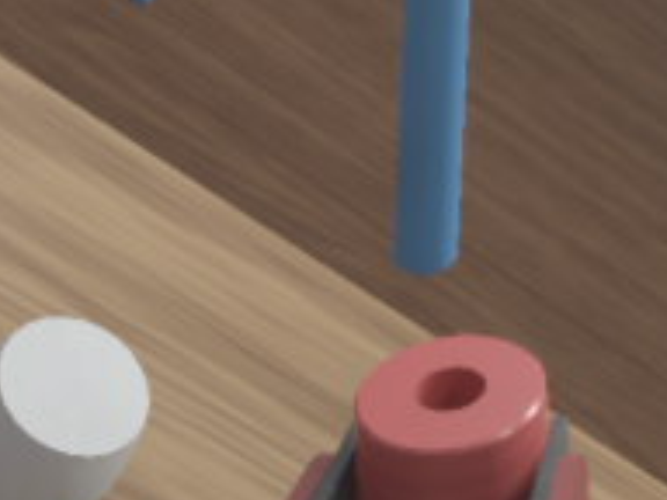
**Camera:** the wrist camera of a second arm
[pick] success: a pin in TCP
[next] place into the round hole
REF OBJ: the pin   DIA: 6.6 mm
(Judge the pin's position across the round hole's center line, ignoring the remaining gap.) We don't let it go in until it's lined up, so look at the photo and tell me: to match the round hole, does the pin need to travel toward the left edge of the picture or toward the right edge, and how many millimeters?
Toward the right edge, 2.3 mm
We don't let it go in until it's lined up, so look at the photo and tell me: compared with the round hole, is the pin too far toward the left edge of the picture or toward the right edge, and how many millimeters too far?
Toward the left edge, 2.3 mm
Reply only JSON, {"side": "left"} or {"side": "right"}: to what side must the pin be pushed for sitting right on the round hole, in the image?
{"side": "right"}
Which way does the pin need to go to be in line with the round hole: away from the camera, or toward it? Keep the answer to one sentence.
It needs to go away from the camera.
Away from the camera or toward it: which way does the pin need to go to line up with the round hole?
away
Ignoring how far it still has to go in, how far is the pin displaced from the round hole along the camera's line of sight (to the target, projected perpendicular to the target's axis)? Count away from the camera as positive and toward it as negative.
-3.0 mm
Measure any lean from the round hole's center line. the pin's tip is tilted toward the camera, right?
no
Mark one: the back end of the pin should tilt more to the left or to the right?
left
